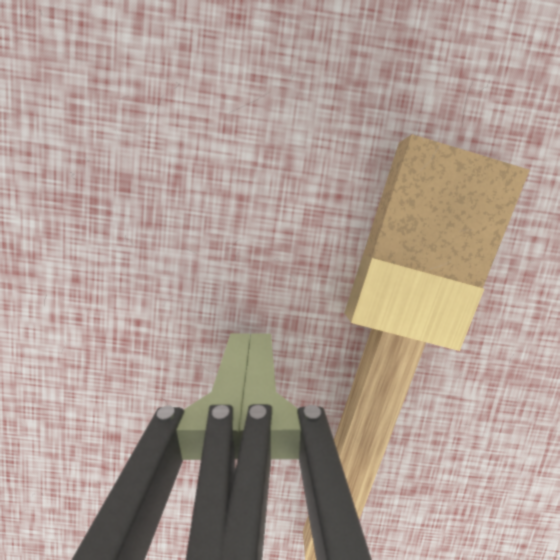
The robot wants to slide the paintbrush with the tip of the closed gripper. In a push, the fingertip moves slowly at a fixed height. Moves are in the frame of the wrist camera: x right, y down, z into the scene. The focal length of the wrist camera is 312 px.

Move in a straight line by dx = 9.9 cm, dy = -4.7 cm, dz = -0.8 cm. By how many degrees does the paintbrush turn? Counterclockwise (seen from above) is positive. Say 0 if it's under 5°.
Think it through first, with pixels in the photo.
The push goes from [251, 345] to [507, 227].
In the photo, it goes mostly right.
The center of mass is at [396, 339].
The push's line passes above the center of mass.
Pushing right, above the center of mass, turns it clockwise.
Answer: -33
